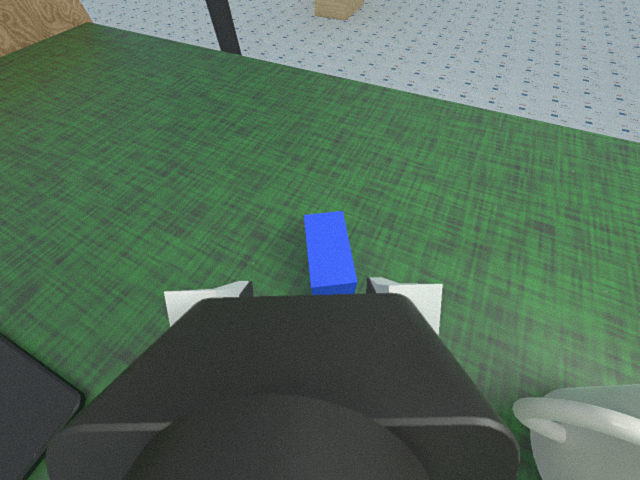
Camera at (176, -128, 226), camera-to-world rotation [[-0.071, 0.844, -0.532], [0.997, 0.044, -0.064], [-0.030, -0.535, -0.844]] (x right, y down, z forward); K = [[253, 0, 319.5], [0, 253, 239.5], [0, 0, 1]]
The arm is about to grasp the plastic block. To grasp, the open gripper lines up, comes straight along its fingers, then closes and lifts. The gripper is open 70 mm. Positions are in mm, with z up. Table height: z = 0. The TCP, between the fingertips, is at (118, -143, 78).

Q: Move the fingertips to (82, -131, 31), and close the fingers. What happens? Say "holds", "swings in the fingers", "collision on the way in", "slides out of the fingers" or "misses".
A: holds

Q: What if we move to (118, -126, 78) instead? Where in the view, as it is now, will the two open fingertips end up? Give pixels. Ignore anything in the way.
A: (280, 291) and (393, 288)

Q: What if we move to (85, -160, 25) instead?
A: (257, 275) and (338, 272)

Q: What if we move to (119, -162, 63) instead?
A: (232, 297) and (335, 295)

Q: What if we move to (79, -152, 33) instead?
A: (266, 265) and (348, 263)
